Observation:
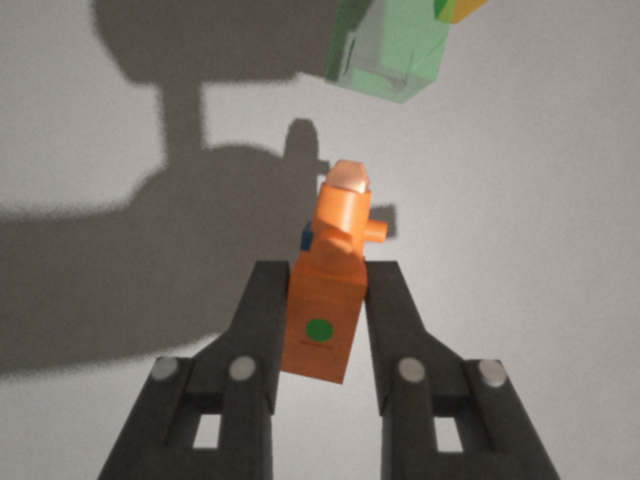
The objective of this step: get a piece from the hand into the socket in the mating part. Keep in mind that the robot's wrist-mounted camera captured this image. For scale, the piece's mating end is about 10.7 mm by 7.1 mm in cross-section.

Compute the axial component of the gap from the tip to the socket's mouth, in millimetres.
15.8 mm
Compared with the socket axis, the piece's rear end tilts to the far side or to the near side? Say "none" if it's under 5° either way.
far side
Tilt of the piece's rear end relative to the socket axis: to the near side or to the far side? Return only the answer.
far side
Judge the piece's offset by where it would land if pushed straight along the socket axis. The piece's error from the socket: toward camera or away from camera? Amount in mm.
Away from camera, 6.7 mm.
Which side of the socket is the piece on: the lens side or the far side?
the far side
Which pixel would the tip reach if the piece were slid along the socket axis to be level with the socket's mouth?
[366, 92]
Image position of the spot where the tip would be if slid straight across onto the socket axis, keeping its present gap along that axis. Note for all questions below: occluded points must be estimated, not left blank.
[356, 158]
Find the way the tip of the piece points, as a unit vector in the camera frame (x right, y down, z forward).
[0.15, -0.92, -0.37]
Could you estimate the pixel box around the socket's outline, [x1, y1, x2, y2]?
[343, 68, 404, 94]
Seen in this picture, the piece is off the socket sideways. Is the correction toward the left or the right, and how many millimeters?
Toward the right, 1.0 mm
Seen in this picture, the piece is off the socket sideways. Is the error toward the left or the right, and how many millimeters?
Toward the left, 1.0 mm
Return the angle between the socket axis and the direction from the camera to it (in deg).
69°
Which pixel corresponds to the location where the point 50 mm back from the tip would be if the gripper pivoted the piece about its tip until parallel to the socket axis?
[309, 347]
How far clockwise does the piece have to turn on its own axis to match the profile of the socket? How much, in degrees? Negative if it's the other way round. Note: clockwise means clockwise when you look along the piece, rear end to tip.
12
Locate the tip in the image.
[351, 161]
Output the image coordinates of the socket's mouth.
[373, 82]
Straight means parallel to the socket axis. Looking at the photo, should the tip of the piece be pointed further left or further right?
It should be pointed further right.
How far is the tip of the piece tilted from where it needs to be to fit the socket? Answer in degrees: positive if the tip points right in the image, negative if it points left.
-2°
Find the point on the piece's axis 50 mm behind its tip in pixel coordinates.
[319, 327]
